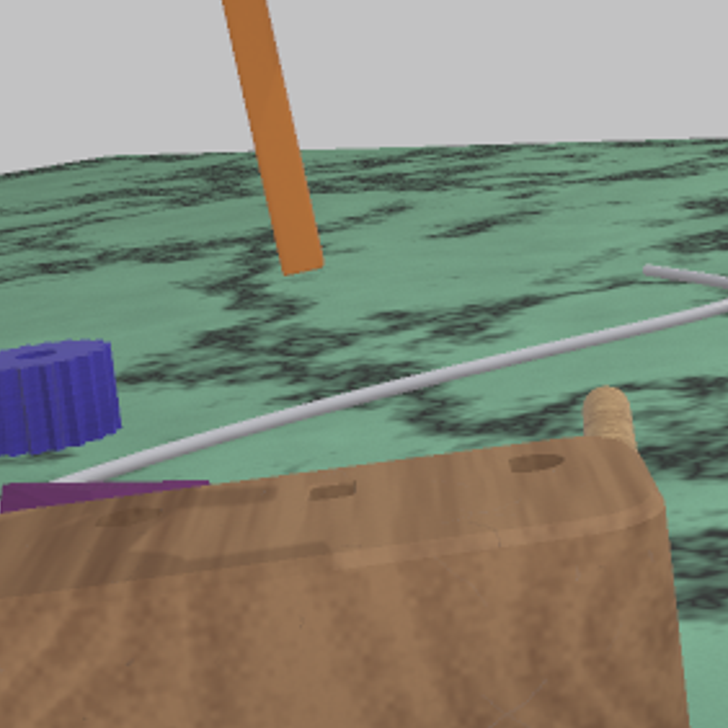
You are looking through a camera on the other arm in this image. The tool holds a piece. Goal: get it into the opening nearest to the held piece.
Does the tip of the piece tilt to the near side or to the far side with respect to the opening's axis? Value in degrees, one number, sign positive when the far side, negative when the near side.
-2

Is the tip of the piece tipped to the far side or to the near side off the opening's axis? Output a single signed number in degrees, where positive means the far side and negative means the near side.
-2

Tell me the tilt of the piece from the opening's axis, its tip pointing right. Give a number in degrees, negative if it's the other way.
5

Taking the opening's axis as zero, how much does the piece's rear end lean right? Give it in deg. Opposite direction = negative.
-5

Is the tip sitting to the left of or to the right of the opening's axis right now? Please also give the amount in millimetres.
0.2 mm right

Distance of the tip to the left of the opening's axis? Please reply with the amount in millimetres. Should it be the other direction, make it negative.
-0.2

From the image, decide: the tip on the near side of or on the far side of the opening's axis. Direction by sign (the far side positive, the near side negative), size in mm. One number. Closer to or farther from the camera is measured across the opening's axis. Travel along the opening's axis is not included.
-0.8
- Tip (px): [304, 269]
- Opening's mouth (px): [331, 489]
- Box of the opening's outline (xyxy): [307, 479, 353, 500]
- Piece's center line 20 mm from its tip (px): [272, 124]
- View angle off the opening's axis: 76°
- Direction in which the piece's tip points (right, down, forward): [0.21, 0.98, 0.08]
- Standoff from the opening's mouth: 30.8 mm
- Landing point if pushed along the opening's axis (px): [332, 491]
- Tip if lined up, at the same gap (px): [302, 268]
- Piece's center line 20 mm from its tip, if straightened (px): [285, 122]
